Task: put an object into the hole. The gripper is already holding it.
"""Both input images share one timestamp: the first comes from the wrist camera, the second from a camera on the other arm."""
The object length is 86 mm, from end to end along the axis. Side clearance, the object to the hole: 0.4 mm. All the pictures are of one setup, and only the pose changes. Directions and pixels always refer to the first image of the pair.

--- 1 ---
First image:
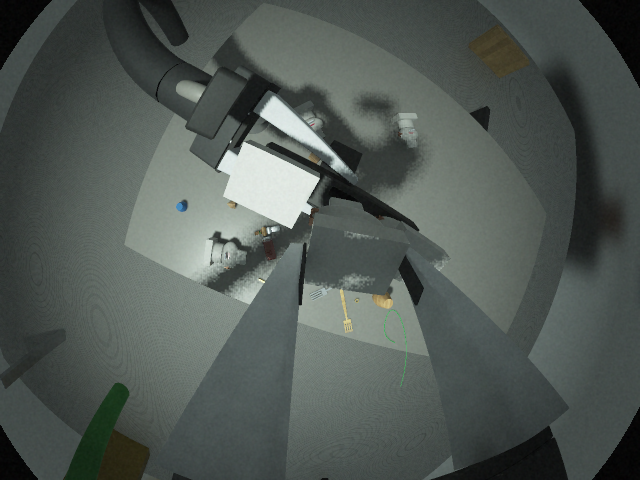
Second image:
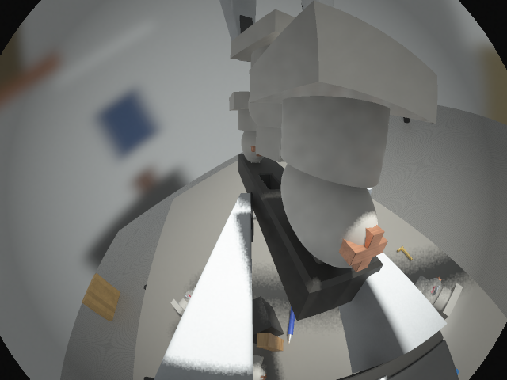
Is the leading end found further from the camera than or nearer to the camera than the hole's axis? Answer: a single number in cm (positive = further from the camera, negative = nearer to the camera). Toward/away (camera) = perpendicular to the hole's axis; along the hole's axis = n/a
0.00
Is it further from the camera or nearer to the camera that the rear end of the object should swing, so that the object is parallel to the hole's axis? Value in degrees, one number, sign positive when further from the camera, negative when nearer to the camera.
-2
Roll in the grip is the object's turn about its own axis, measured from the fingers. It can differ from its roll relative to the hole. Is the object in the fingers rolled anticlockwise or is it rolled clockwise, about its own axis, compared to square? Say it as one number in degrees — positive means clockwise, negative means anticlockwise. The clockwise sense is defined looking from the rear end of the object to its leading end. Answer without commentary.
8
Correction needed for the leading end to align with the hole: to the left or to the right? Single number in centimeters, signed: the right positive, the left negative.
0.00
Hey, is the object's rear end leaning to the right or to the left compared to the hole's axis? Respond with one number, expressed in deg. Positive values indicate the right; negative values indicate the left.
-2
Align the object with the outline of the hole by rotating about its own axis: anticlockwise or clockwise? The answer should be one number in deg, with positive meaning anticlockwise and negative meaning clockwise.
-18
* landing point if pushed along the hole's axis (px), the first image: (343, 197)

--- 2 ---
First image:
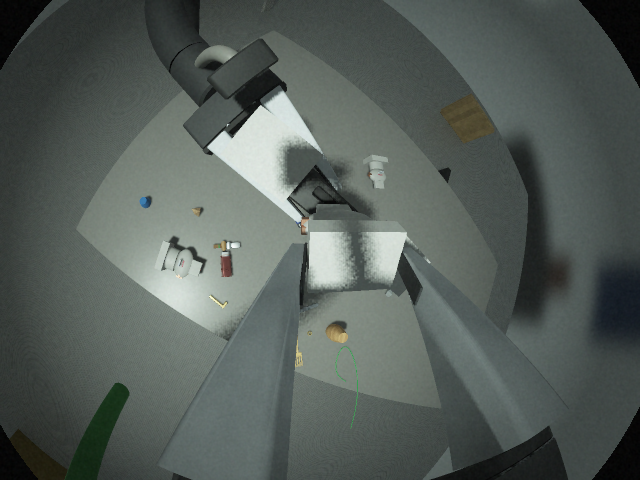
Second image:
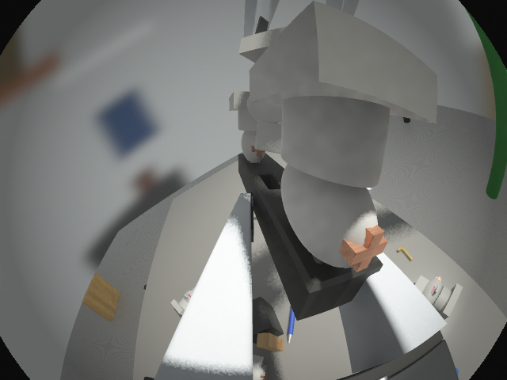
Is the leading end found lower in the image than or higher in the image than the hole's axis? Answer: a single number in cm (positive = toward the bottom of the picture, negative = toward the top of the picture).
0.53
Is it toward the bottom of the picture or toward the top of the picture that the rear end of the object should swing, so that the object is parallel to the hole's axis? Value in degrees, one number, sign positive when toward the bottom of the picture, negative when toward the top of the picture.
-11
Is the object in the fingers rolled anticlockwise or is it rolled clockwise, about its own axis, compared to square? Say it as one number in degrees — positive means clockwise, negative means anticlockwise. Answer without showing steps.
1
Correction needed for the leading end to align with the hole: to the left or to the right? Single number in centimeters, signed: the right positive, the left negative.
-0.15
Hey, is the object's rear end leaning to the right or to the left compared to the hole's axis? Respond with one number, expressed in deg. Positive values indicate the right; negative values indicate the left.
-1
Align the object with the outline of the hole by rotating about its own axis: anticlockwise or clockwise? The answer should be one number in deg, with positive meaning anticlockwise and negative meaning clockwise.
-39
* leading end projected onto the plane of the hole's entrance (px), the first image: (328, 205)

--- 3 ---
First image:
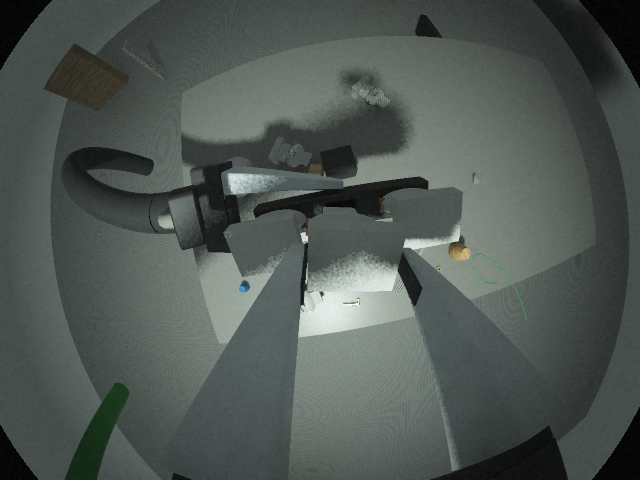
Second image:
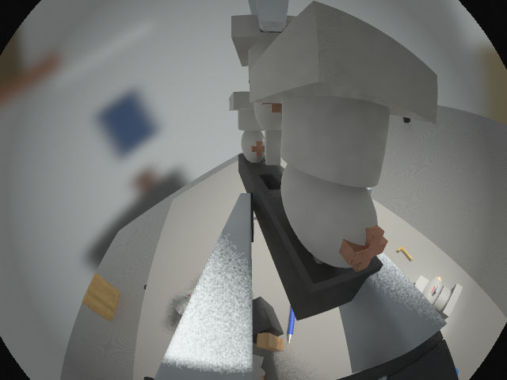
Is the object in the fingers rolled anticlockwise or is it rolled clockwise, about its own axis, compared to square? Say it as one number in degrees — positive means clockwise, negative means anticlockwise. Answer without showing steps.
0
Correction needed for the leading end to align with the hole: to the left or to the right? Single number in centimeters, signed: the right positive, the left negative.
0.38
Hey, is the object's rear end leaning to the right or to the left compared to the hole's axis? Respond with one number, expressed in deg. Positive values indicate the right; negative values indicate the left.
2
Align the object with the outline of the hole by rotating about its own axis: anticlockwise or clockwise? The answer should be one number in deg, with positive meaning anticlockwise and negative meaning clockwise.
13
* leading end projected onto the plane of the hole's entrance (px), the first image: (337, 206)

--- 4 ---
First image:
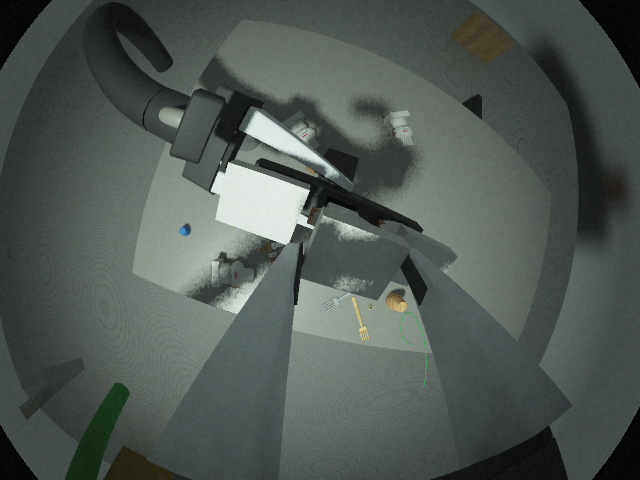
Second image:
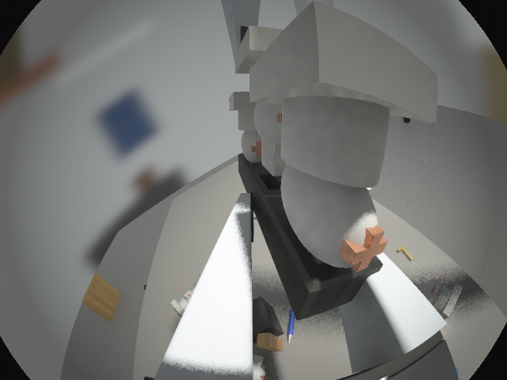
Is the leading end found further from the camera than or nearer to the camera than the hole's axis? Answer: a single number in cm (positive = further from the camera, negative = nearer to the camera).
0.20
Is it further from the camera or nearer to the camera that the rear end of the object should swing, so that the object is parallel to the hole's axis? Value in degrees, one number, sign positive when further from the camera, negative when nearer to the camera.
0
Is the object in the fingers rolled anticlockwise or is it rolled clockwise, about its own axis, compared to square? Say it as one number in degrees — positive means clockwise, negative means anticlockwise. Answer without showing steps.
19
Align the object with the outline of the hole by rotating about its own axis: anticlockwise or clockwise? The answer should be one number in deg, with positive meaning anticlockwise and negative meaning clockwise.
-1
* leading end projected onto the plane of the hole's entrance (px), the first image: (341, 208)

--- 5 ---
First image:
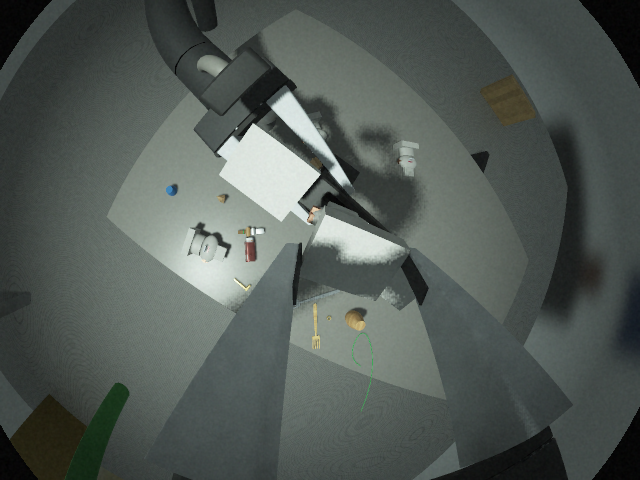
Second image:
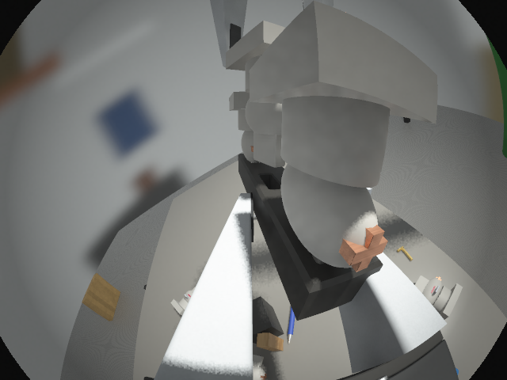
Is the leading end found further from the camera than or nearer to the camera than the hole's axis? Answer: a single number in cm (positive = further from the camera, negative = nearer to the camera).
0.27
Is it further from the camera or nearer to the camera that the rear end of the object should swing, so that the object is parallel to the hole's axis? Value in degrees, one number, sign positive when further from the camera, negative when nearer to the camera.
-3
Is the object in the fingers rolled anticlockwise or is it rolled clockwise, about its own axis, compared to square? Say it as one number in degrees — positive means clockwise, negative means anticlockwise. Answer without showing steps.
21
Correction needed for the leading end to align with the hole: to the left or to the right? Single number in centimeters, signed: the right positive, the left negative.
-0.30
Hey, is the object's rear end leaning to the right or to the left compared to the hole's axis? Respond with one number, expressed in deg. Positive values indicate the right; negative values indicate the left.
1
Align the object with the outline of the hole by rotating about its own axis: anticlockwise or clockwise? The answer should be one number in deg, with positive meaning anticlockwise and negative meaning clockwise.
-17
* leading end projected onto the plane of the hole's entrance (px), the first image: (340, 207)
